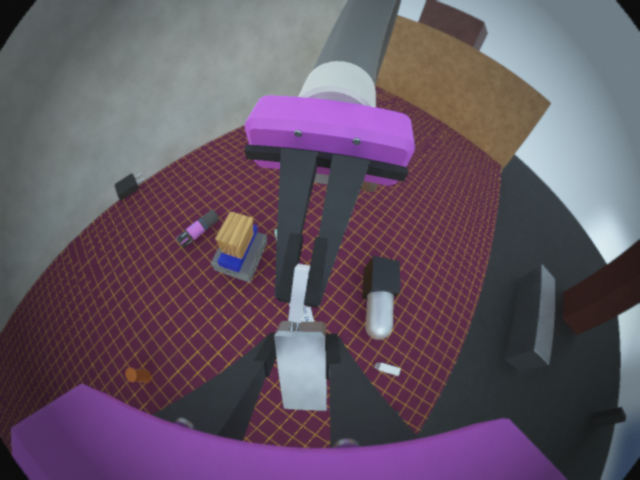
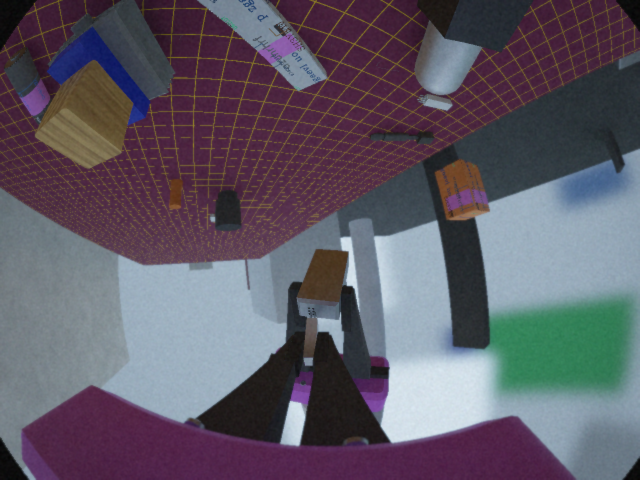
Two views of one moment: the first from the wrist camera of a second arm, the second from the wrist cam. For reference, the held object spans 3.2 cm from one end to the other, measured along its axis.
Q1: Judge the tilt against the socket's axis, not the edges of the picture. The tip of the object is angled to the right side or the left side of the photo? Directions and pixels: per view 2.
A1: It is angled to the left side.
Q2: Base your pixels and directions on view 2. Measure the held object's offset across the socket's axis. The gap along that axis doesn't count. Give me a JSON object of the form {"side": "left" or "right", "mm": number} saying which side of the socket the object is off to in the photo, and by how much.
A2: {"side": "right", "mm": 2}
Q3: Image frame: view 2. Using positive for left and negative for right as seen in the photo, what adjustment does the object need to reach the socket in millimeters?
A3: +2 mm
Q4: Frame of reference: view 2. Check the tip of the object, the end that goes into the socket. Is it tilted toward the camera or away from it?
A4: Away from it
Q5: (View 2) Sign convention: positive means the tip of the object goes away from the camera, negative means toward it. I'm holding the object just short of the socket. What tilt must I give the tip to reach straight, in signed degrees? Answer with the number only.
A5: -3
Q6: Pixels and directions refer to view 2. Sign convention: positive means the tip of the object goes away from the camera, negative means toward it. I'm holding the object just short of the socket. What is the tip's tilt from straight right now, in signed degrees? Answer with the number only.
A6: 3
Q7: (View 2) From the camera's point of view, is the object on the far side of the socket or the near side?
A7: The far side
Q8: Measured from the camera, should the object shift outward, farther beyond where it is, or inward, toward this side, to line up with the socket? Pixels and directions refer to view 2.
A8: Inward
